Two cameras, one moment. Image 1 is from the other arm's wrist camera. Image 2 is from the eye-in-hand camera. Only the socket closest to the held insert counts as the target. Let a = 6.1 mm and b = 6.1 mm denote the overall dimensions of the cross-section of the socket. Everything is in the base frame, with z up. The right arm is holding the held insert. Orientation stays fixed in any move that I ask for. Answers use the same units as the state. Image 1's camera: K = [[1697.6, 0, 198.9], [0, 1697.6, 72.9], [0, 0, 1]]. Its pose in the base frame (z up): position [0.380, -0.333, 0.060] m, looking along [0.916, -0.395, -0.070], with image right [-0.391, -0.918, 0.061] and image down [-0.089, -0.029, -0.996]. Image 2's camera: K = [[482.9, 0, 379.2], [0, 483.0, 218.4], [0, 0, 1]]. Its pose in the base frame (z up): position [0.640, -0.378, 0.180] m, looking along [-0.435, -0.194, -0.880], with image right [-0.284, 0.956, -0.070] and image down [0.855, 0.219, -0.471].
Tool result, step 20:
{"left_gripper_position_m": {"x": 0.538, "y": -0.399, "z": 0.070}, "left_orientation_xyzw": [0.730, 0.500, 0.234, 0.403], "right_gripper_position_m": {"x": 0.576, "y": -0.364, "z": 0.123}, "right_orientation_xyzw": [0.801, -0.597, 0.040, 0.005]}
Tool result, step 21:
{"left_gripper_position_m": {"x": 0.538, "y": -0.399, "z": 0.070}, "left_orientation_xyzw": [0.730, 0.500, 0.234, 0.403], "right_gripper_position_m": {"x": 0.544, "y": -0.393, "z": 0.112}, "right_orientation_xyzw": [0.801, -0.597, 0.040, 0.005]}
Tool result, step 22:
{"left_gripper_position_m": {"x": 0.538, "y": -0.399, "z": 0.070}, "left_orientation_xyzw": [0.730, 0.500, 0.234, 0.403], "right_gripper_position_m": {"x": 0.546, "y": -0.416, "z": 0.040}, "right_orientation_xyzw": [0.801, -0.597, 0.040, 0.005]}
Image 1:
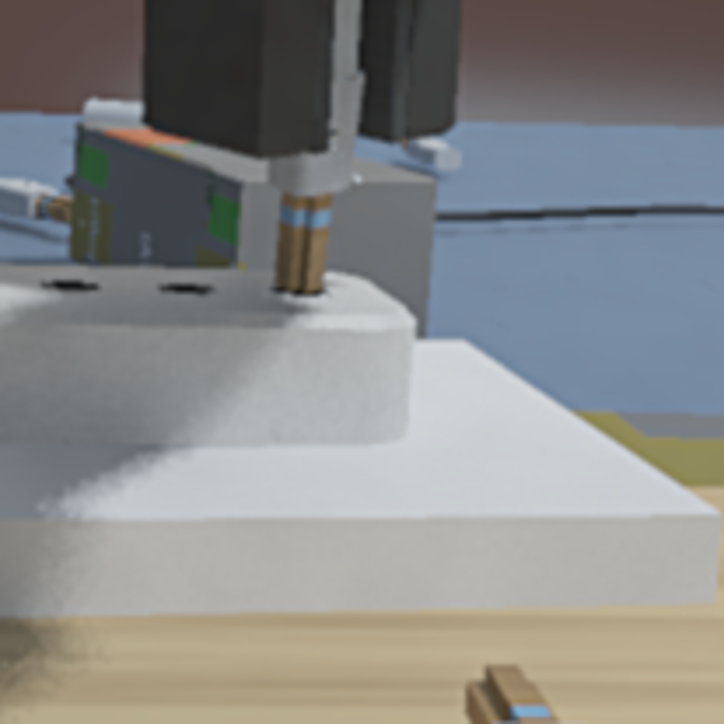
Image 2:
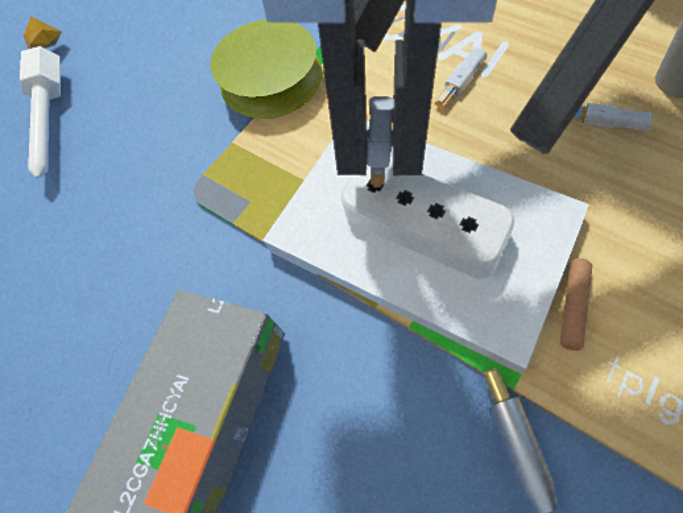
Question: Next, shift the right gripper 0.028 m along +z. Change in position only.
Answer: {"x": 0.000, "y": 0.000, "z": 0.028}
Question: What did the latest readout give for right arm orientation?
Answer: [0.801, -0.597, 0.040, 0.005]
